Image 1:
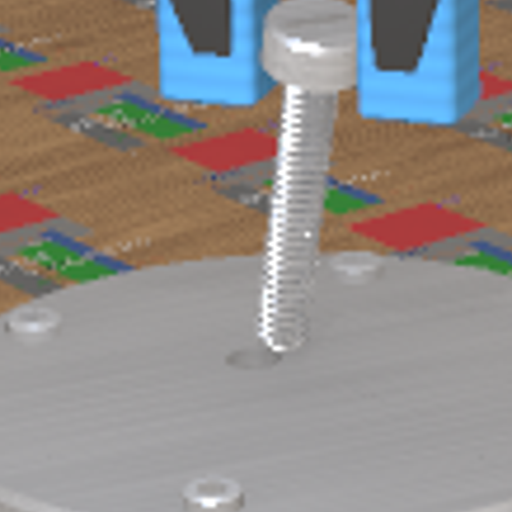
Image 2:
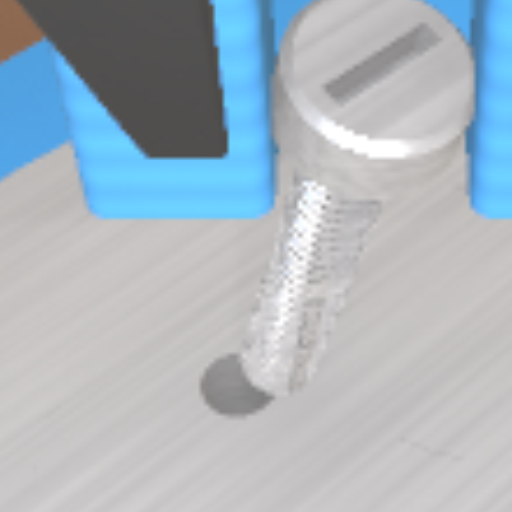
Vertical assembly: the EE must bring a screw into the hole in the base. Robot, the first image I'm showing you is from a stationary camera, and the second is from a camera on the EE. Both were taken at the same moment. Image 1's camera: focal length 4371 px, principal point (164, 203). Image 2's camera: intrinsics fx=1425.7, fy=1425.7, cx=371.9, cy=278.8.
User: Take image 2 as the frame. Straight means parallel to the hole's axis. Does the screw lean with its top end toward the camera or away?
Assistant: toward
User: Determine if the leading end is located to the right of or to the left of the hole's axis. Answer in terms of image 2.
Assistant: Right
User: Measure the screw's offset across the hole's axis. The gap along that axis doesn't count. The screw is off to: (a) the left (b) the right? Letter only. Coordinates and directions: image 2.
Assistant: b
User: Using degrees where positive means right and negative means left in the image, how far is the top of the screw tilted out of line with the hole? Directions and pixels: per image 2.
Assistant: 10°
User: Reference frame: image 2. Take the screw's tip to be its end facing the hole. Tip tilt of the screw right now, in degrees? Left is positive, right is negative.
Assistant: +10°
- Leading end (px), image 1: (280, 335)
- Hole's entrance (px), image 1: (253, 358)
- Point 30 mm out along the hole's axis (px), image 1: (245, 101)
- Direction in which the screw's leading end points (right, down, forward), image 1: [-0.09, 0.83, 0.55]
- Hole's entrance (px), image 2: (238, 384)
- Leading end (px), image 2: (277, 362)
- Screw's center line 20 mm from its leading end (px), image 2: (319, 243)
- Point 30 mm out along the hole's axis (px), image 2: (204, 125)
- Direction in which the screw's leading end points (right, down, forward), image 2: [-0.20, 0.45, 0.87]
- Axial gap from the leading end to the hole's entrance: 3.1 mm
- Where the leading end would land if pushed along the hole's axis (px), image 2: (279, 383)
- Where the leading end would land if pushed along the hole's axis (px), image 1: (281, 361)
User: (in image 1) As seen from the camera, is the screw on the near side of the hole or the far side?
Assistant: near
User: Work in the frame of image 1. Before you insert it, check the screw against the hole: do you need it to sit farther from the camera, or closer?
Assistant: Farther
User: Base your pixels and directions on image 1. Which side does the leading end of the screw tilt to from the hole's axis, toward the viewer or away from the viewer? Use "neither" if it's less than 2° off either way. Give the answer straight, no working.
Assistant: Away
